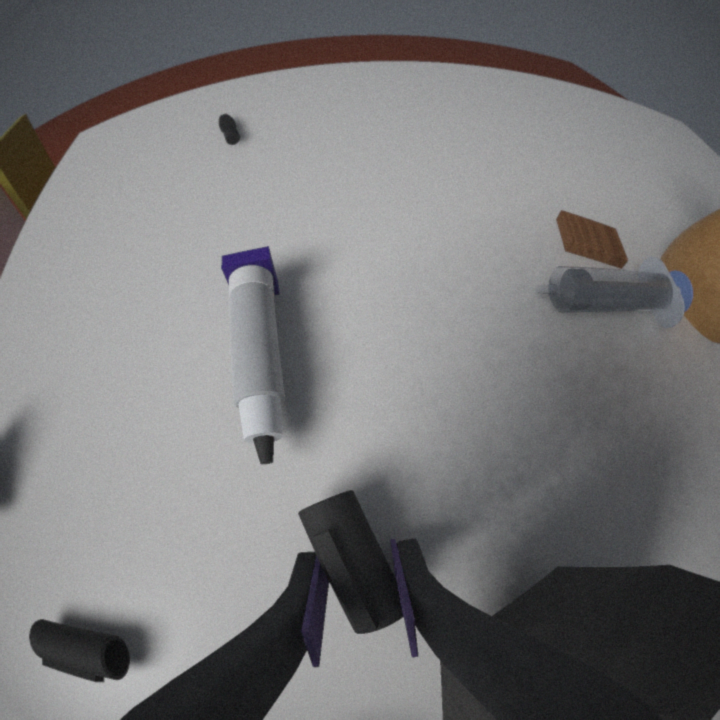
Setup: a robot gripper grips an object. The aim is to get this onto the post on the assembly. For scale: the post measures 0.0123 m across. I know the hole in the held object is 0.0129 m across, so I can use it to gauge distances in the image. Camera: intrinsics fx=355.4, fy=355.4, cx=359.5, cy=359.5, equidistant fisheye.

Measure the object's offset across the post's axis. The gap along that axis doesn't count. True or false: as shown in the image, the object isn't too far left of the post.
True
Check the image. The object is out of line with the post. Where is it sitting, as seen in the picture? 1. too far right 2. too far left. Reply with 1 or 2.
1
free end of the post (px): (266, 462)
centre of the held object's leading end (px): (325, 501)
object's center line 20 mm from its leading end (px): (356, 569)
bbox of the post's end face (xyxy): [260, 461, 273, 464]
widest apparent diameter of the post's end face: 13 px
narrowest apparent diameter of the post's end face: 3 px
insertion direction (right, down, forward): [-0.21, -0.88, 0.43]
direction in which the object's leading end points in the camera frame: [-0.42, -0.82, 0.39]
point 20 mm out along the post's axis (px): (278, 535)
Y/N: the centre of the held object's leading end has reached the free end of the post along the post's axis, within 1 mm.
no
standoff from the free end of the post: 13.0 mm
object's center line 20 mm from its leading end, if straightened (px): (340, 574)
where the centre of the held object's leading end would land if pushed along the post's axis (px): (316, 455)
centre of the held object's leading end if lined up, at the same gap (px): (273, 509)
